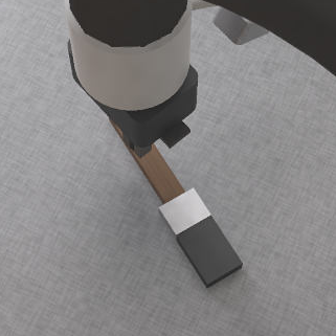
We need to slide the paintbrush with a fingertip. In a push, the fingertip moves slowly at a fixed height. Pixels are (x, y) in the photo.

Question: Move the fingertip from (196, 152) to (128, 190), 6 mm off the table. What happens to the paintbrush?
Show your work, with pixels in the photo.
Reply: In the photo, it goes mostly left.
The center of mass is at (174, 198).
The push's line passes above the center of mass.
Pushing left, above the center of mass, turns it counterclockwise.
Answer: It slides, and turns counterclockwise by about 30° (seen from above).
